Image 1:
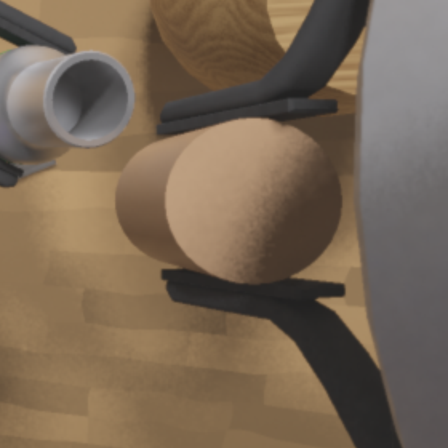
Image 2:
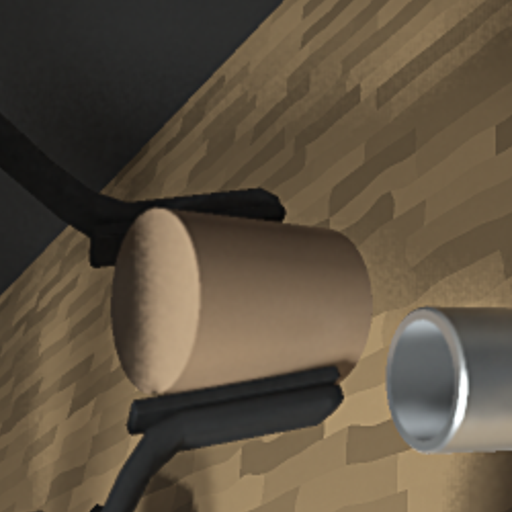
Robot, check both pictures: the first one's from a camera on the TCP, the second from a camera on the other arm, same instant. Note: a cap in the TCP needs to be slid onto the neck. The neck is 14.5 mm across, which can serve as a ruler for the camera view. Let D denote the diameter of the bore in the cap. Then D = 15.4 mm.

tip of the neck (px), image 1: (90, 99)
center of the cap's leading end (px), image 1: (181, 200)
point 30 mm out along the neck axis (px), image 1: (228, 85)
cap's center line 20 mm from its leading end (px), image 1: (242, 201)
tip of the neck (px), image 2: (420, 380)
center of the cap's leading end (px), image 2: (317, 309)
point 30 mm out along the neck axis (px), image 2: (119, 385)
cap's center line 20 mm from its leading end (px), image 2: (171, 302)
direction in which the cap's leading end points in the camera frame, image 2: [0.84, 0.00, 0.55]
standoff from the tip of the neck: 3 mm
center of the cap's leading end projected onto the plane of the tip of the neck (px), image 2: (337, 310)
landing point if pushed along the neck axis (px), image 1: (170, 199)
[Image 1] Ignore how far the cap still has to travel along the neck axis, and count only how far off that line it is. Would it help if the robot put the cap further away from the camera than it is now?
No
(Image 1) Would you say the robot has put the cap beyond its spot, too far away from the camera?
Yes
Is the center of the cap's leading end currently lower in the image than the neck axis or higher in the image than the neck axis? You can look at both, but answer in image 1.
lower
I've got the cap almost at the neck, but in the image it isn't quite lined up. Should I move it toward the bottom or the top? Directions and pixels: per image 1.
top
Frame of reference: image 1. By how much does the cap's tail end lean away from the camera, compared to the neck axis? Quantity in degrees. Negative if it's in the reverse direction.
-15
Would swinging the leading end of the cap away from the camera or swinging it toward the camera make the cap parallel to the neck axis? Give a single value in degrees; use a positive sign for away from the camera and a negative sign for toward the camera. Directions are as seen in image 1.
-15
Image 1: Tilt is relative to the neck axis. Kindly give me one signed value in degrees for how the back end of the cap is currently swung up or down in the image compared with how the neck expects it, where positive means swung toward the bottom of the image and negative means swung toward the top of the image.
-5°
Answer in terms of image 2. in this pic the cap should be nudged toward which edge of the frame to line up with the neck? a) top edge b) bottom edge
b
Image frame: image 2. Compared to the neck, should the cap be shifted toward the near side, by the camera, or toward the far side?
Toward the near side, 19 mm.
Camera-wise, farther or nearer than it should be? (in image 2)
Farther
